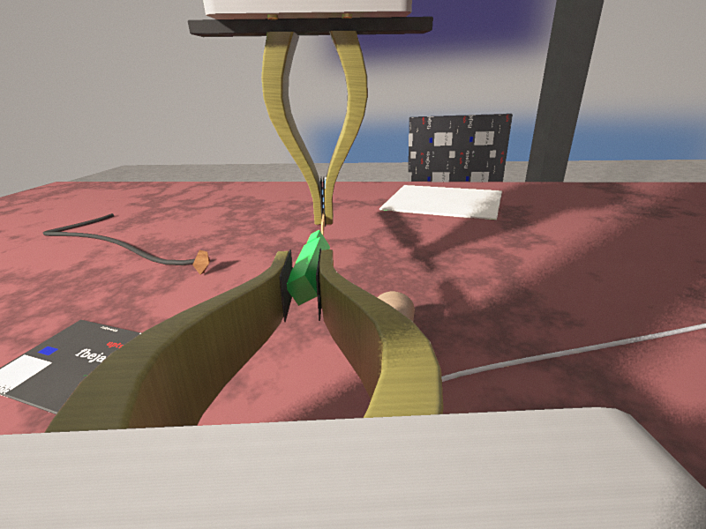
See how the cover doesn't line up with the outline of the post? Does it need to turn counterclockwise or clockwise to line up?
clockwise
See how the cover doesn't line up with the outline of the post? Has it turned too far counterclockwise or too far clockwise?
counterclockwise
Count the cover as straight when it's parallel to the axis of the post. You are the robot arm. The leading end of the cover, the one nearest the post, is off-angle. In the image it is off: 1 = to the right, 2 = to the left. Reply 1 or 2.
1
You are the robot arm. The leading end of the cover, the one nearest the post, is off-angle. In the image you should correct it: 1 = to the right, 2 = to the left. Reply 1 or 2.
2
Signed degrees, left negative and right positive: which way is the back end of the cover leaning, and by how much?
-4°
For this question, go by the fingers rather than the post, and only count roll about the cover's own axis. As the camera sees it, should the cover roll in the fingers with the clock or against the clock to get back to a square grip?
with the clock
